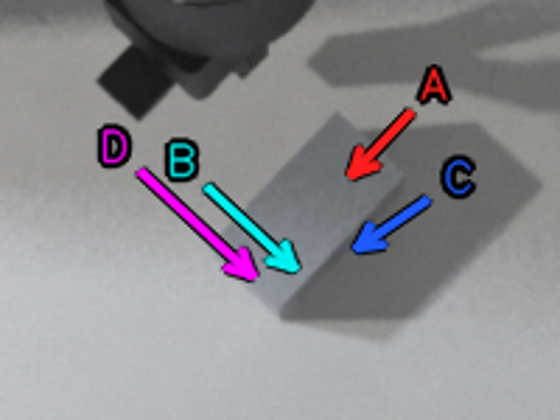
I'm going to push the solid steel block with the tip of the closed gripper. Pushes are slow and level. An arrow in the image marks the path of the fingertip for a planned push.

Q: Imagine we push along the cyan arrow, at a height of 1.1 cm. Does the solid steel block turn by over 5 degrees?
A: Yes.
